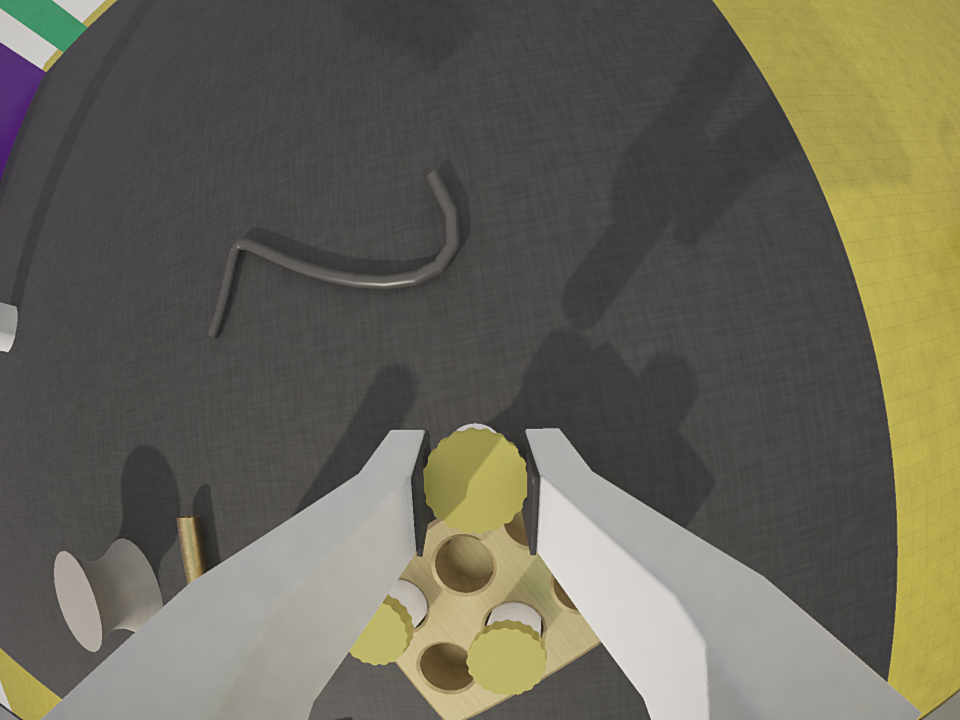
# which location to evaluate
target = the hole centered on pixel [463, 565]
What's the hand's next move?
Tilt the held object's back end 9° left and 9° up in the image, pivoting on its tip. Move the held object 6 mm left and 42 mm down in the image. Then guide it straight in.
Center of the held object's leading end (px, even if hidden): (475, 452)
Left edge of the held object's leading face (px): (449, 452)
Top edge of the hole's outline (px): (463, 537)
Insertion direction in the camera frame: [0.15, 0.21, 0.97]
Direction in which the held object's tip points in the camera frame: [-0.01, 0.06, 1.00]
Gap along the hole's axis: 9 mm
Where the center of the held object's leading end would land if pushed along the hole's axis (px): (479, 452)
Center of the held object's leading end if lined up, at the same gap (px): (458, 571)
